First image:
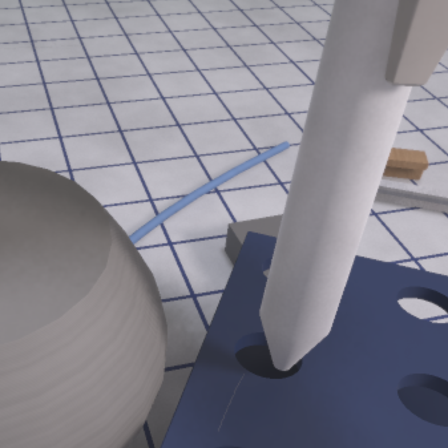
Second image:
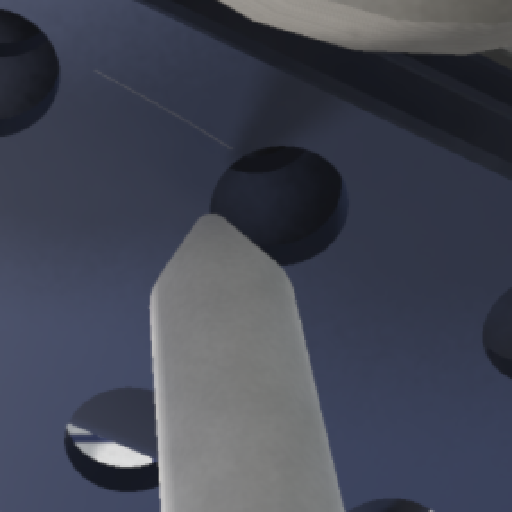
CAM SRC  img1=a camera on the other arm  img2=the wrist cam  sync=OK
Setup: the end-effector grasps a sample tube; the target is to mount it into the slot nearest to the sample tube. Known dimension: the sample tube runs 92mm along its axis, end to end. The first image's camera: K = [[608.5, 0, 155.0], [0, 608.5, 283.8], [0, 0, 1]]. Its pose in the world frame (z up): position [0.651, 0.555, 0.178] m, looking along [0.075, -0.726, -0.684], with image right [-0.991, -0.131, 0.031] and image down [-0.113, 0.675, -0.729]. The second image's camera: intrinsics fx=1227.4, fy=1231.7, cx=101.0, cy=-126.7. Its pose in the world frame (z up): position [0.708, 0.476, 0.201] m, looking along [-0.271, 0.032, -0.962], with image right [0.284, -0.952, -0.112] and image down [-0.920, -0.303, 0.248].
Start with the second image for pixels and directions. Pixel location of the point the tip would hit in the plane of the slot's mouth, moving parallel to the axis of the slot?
(207, 204)

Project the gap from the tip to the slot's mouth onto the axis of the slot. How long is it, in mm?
5.3 mm

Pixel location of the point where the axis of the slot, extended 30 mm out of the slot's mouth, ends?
(319, 365)

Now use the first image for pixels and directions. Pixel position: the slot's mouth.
(268, 354)

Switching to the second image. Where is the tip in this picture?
(211, 227)

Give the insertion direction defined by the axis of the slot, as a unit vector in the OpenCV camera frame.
[-0.01, -0.31, 0.95]

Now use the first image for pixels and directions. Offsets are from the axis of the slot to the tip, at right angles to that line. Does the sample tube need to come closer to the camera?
No.

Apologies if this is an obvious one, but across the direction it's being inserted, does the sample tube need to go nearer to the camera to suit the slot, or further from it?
further

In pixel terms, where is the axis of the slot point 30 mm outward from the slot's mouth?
(291, 261)

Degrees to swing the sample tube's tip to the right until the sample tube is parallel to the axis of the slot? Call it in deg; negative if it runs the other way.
0.8

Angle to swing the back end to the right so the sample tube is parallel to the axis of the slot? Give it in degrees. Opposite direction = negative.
-0.8

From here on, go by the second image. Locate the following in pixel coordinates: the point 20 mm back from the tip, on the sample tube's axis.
(226, 334)

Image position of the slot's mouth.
(279, 207)

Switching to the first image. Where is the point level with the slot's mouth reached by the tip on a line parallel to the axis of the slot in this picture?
(277, 380)

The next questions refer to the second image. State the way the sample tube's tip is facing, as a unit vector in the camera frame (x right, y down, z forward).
[0.00, -0.32, 0.95]

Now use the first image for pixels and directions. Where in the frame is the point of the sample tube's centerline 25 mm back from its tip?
(305, 283)

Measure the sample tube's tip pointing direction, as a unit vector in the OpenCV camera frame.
[-0.09, 0.80, 0.59]

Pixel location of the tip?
(281, 364)
